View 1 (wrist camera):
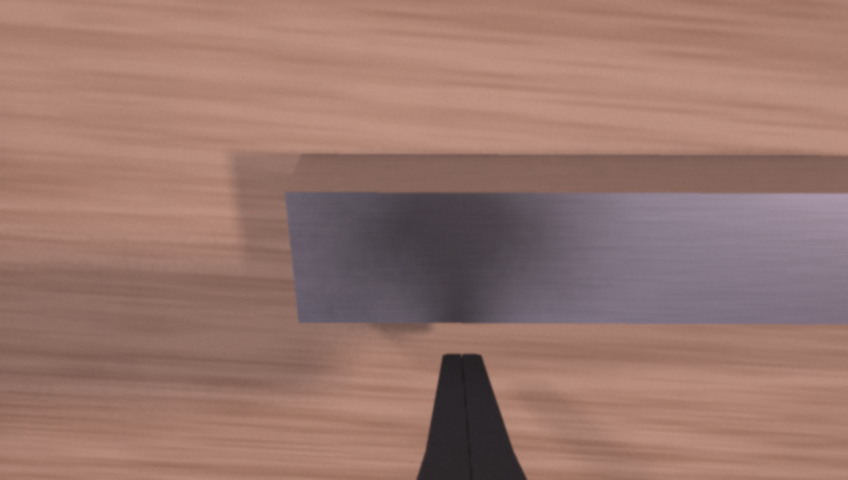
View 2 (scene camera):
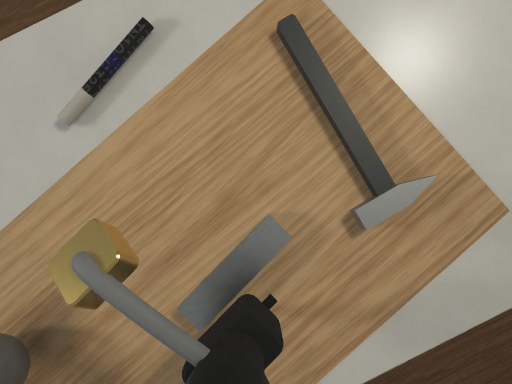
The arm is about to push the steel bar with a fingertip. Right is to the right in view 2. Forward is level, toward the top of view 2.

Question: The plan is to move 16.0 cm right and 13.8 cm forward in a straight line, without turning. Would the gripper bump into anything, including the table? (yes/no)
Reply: yes
